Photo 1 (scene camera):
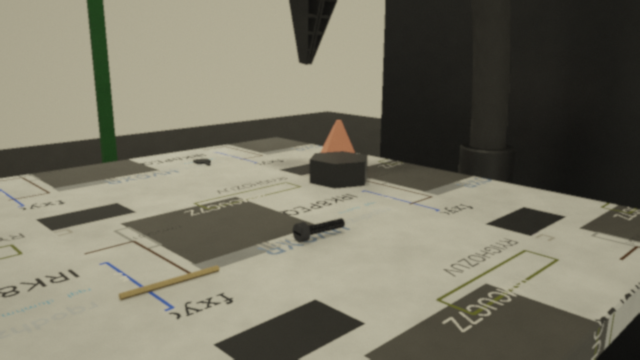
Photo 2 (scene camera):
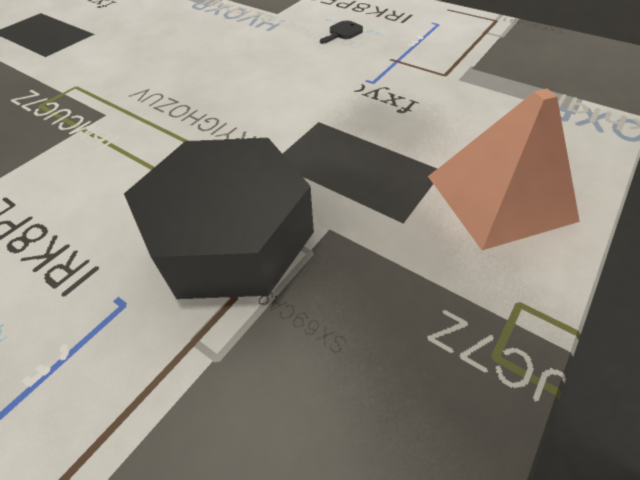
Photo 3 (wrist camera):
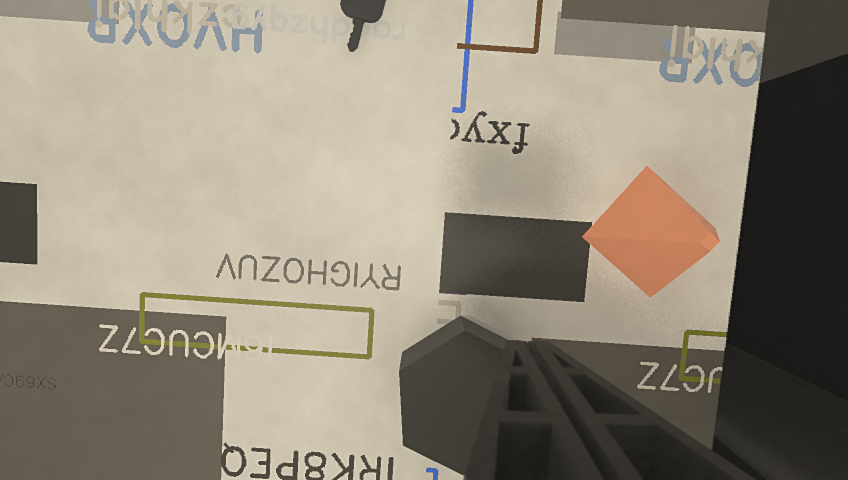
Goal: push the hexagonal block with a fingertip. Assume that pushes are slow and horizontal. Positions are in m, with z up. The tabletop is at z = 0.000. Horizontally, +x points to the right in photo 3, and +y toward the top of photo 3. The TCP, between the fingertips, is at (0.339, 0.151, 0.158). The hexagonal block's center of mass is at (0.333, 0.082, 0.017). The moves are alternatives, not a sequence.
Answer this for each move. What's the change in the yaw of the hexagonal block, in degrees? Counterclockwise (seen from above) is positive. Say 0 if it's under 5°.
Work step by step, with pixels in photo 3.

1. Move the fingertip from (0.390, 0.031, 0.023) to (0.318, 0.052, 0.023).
Center of mass: (465, 393)
Path: (560, 479) to (440, 445)
Looking along the push, its line passes 0.032 m left of the center of mass.
Pushing on the left turns it clockwise.
Answer: -33

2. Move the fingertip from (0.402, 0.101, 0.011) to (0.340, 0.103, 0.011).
Center of mass: (465, 393)
Path: (578, 358) to (476, 356)
Looking along the push, its line passes 0.021 m right of the center of mass.
Pushing on the right turns it counterclockwise.
Answer: 16

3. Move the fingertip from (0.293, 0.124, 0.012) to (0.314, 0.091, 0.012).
Center of mass: (465, 393)
Path: (399, 322) to (434, 375)
Looking along the push, its line passes 0.010 m right of the center of mass.
Pushing on the right turns it counterclockwise.
Answer: 13

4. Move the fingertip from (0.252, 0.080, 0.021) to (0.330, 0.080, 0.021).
Center of mass: (465, 393)
Path: (329, 398) to (460, 399)
Looking along the push, its line passes 0.002 m right of the center of mass.
That leaves almost no lever to turn it.
Answer: 0
